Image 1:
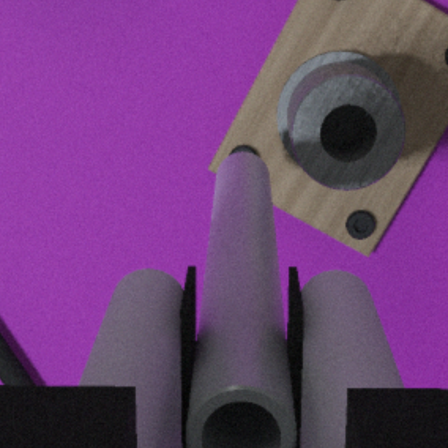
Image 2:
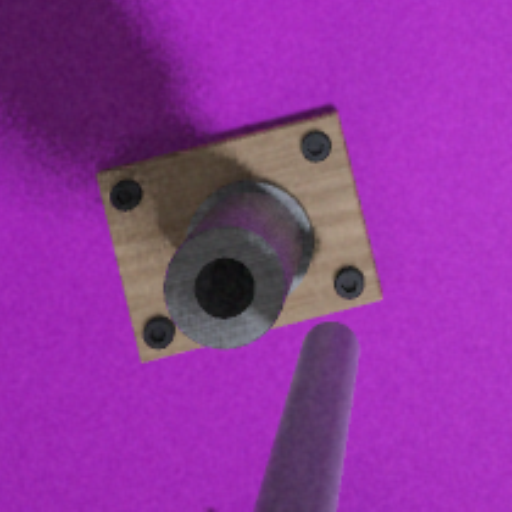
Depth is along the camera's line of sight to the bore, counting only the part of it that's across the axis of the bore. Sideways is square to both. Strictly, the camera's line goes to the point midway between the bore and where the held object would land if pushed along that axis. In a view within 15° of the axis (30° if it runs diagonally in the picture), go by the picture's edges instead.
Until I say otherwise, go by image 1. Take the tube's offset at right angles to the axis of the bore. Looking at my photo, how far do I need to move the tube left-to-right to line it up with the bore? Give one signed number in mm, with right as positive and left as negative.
+19.8 mm
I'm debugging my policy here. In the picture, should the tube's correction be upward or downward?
Upward
